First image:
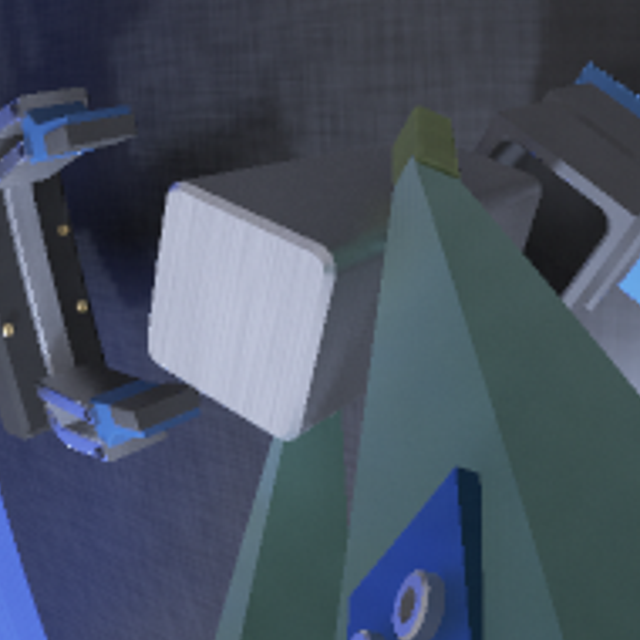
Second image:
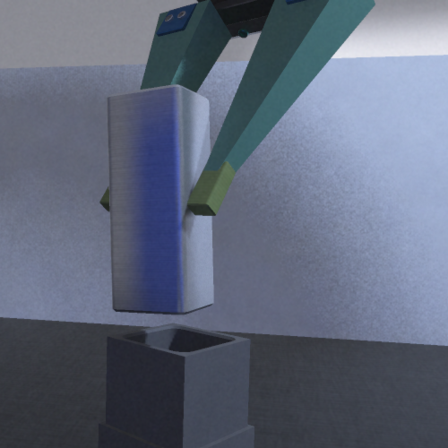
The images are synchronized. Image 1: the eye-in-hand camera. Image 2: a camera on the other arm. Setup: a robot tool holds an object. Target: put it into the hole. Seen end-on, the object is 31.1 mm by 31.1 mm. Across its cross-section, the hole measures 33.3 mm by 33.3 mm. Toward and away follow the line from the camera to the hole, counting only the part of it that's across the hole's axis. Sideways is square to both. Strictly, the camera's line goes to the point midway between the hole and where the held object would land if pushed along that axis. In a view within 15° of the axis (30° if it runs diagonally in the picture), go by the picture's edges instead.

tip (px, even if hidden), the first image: (464, 219)
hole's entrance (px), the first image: (521, 231)
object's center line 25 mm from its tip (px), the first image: (412, 240)
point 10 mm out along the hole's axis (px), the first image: (503, 241)
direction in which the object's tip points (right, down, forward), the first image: [0.48, -0.21, 0.85]
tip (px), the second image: (164, 308)
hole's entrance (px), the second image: (178, 337)
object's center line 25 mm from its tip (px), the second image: (162, 243)
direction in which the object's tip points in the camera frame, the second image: [0.03, 1.00, 0.01]
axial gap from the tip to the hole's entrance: 13.1 mm
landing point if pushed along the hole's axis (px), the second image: (163, 341)
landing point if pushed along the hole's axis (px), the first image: (489, 208)
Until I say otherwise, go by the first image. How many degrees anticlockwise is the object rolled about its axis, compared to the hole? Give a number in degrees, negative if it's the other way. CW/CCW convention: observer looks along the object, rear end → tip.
+16
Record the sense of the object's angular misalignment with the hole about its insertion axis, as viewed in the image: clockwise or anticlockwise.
anticlockwise
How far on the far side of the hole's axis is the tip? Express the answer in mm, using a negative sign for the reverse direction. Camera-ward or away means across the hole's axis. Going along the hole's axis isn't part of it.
+4.7
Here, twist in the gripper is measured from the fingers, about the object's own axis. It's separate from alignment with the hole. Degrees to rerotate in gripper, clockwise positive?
+16°
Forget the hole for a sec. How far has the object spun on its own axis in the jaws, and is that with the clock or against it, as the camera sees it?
16 degrees against the clock
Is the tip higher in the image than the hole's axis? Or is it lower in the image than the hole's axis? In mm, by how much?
higher, 8.3 mm
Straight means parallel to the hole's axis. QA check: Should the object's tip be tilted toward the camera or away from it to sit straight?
The tip should be tilted 3° toward the camera.
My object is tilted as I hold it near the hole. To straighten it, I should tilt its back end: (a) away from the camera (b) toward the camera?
a
